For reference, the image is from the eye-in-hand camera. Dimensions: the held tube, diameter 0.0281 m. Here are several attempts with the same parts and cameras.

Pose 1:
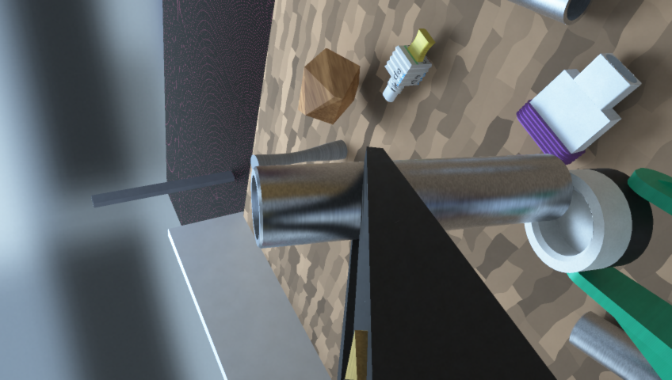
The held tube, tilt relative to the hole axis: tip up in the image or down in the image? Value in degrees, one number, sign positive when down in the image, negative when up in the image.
0
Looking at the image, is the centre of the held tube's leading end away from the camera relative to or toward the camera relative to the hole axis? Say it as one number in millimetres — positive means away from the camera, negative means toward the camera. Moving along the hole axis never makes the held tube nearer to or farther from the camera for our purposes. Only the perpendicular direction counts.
3
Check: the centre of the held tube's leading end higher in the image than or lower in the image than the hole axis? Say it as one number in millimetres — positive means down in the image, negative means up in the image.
-15
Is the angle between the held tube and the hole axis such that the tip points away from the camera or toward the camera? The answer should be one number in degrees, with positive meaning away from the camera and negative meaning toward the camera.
0
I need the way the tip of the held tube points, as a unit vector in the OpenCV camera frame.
[0.96, -0.06, 0.28]

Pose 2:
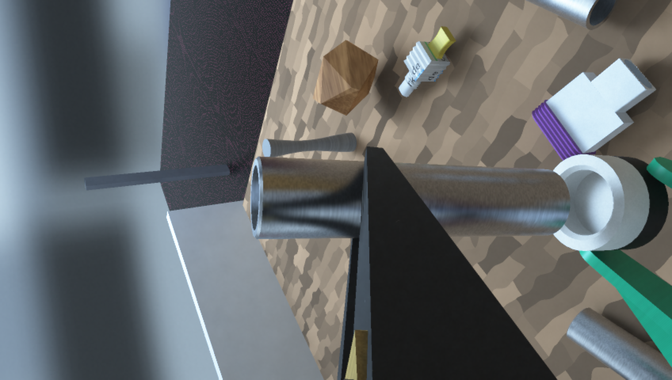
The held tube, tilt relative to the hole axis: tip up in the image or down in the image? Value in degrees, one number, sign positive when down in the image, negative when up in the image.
0
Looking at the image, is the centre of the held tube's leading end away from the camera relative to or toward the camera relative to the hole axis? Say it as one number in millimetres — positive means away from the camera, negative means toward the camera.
0
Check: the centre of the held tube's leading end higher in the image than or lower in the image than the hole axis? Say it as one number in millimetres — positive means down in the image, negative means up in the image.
0
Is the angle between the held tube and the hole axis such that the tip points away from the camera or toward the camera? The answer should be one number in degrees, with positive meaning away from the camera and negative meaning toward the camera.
0
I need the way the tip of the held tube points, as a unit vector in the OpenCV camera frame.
[0.95, 0.02, 0.30]

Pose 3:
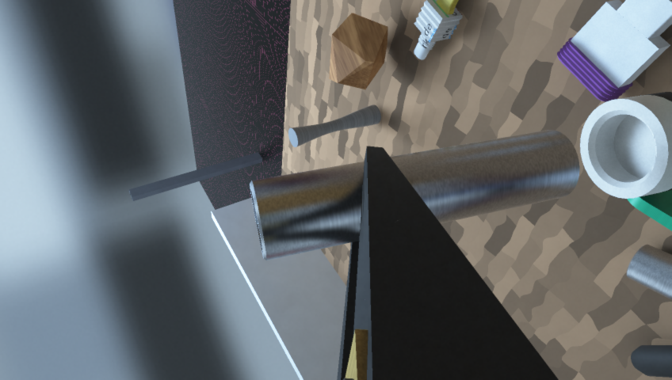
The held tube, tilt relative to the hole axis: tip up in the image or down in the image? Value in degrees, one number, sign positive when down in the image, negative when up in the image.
0
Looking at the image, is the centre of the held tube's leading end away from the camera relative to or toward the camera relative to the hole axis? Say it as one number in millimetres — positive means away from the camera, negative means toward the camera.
2
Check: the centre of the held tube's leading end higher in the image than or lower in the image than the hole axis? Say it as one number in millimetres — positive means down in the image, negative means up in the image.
1
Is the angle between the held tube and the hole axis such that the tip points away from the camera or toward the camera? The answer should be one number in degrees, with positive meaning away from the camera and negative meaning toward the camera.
0
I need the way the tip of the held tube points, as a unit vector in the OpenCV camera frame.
[0.96, -0.18, 0.22]

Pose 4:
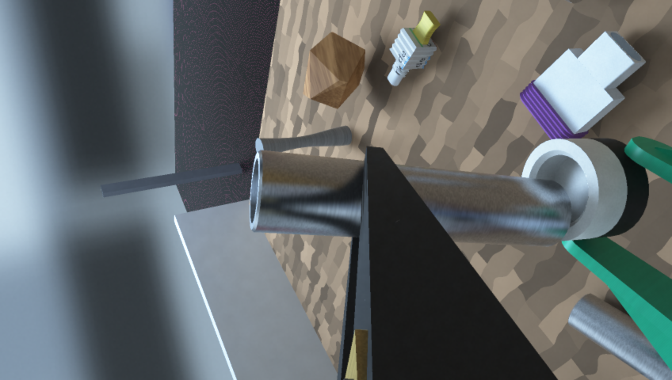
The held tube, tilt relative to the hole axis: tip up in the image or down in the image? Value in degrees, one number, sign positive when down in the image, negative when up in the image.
7
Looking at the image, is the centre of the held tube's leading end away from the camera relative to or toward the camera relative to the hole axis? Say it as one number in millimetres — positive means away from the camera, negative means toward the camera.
5
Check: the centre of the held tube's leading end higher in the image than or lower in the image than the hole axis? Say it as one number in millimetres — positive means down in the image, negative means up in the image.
9
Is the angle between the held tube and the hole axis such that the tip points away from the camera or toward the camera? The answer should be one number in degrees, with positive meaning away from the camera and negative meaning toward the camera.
2
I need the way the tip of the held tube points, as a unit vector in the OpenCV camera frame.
[0.96, 0.08, 0.28]

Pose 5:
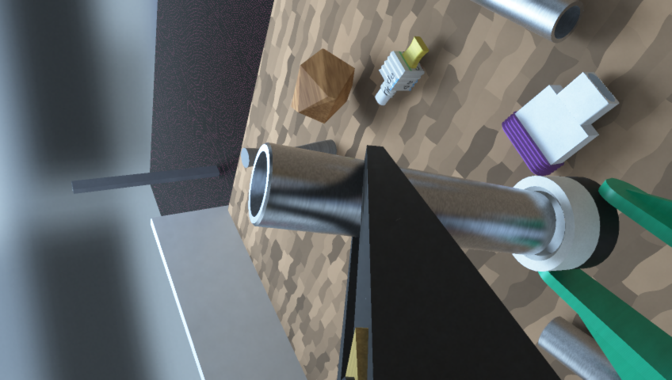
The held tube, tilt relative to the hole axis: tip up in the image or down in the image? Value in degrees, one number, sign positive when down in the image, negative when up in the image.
7
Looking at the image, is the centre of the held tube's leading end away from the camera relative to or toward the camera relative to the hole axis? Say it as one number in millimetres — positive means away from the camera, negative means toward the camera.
0
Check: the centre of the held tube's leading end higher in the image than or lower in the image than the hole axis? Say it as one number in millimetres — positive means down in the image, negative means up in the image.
0
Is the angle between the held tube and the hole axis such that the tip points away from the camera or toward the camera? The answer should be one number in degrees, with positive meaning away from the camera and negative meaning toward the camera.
5
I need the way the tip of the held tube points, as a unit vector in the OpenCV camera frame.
[0.91, 0.14, 0.38]

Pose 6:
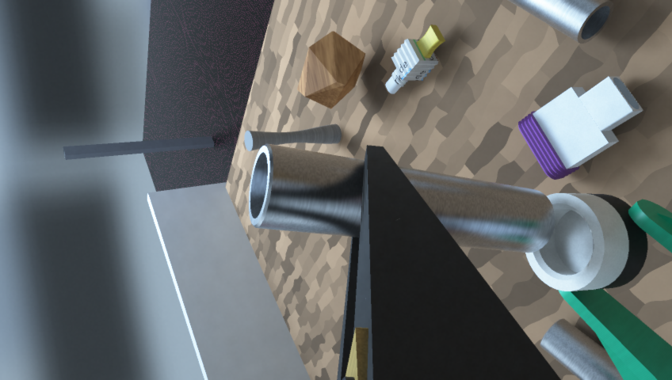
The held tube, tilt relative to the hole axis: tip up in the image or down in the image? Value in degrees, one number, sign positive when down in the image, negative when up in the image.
6
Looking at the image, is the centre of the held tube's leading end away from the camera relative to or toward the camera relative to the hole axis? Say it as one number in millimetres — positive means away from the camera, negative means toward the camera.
7
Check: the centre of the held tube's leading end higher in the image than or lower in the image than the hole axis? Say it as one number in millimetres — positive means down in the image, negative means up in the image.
-9
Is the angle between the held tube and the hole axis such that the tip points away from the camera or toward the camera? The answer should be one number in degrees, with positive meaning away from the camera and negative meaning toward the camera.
5
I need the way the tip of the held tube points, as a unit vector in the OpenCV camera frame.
[0.91, 0.13, 0.39]

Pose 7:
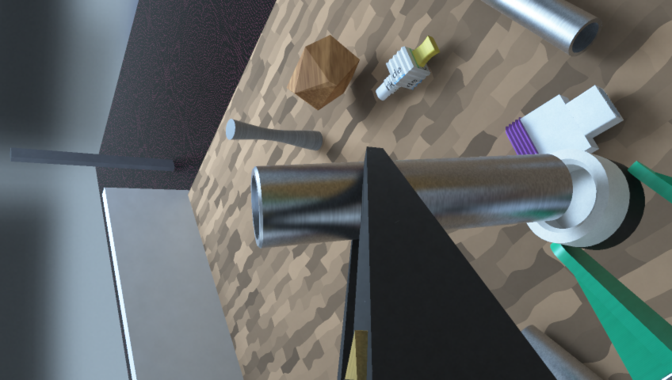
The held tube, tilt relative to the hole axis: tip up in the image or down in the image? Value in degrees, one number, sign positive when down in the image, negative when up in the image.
-15
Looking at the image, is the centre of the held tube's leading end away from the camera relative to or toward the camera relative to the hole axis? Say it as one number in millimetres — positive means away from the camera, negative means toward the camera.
-2
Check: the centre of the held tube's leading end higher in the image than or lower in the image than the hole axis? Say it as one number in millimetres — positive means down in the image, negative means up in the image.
-2
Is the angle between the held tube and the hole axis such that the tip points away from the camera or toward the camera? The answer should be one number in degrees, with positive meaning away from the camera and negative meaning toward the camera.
-5
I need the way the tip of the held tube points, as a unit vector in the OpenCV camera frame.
[0.96, -0.06, 0.28]
